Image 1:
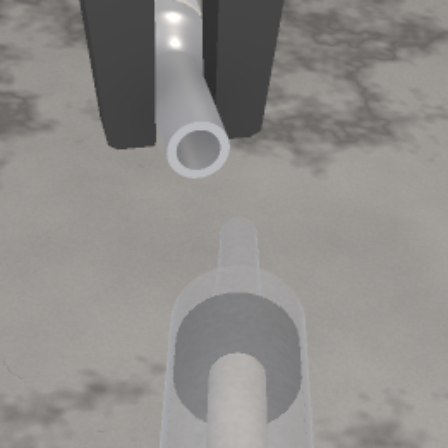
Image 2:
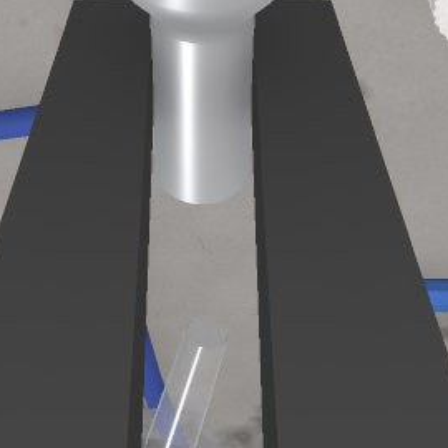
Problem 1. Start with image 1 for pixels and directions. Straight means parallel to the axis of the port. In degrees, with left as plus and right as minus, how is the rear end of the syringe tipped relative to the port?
+9.8°
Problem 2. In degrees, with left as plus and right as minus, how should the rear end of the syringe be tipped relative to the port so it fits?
-9.8°
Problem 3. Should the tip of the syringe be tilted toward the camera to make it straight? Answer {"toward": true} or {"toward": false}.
{"toward": true}
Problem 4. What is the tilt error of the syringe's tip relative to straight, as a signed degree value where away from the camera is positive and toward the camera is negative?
+11.3°
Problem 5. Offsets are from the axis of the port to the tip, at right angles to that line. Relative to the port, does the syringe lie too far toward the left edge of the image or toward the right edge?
It lies too far toward the right edge.
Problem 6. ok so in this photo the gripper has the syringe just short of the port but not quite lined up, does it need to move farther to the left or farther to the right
farther to the left
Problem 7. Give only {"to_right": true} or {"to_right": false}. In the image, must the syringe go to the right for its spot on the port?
{"to_right": false}
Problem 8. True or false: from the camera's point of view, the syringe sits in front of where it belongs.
True
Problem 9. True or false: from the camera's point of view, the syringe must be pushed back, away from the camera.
True
